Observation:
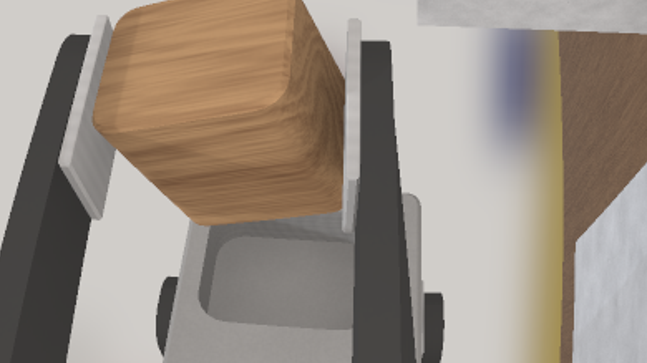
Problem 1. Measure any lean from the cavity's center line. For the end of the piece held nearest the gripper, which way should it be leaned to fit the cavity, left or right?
right

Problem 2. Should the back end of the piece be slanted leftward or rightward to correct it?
It should be slanted rightward.

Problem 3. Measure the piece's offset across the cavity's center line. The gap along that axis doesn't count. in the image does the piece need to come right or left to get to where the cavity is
right

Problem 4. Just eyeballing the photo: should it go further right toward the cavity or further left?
It should go further right.

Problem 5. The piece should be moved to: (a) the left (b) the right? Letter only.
b

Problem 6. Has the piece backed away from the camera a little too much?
Yes

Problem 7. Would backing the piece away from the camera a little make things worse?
Yes

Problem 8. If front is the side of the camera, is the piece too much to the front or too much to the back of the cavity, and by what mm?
Too much to the back, 5.5 mm.

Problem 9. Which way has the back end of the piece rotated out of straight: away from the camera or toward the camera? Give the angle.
Toward the camera, 4°

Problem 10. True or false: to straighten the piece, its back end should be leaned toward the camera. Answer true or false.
false

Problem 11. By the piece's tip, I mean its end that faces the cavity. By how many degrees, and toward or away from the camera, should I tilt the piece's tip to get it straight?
4 degrees, toward the camera.
